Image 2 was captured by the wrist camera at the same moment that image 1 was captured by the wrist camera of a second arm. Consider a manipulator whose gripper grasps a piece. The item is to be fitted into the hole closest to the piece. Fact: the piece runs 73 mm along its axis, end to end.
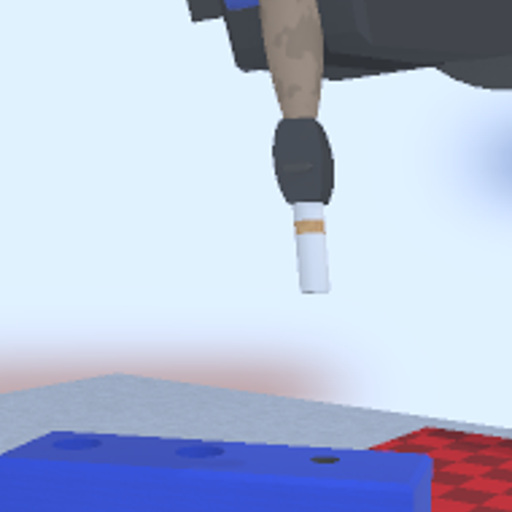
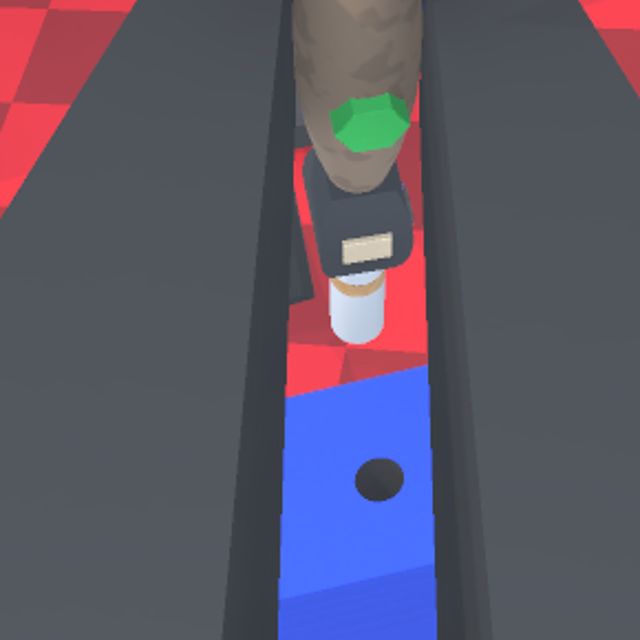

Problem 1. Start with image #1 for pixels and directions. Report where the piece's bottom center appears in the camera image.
(315, 291)
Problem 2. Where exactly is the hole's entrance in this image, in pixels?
(325, 459)
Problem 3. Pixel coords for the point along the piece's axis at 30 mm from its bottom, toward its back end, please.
(297, 82)
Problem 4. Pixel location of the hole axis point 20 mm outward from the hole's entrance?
(323, 335)
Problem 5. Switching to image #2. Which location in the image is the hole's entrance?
(379, 479)
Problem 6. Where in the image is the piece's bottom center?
(357, 321)
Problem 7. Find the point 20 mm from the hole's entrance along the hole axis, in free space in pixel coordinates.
(351, 363)
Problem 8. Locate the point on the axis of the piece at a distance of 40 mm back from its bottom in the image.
(357, 46)
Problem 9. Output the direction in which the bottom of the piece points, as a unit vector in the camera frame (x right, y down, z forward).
[0.00, 0.61, 0.79]
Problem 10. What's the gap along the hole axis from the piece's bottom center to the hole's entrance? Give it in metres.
0.0265 m
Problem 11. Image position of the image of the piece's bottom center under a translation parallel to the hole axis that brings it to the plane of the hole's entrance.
(393, 479)
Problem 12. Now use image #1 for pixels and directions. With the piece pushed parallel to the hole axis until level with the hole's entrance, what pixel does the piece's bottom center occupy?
(317, 458)
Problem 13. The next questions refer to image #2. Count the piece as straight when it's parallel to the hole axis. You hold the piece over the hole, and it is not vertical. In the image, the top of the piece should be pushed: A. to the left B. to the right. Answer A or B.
A
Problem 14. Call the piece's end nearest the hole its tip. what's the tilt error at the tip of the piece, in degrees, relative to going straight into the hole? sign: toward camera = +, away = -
-8°
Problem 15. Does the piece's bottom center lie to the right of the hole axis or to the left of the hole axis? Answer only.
Right
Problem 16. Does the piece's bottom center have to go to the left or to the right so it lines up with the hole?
Left
